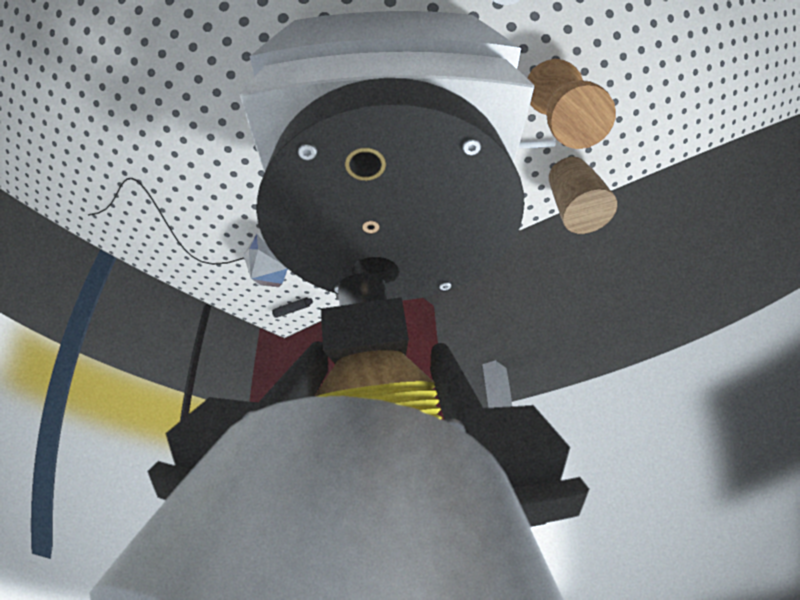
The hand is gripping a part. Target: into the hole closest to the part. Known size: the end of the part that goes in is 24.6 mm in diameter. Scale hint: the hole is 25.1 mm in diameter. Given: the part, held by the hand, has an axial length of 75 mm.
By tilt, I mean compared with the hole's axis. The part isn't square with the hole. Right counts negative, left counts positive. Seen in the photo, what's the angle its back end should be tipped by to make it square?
7°
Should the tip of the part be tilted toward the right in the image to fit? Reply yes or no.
yes
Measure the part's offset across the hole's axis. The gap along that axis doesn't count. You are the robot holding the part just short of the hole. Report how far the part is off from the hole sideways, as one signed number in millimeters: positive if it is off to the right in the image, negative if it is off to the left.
-7.3 mm
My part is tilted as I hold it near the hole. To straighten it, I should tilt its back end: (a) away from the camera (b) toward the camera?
b
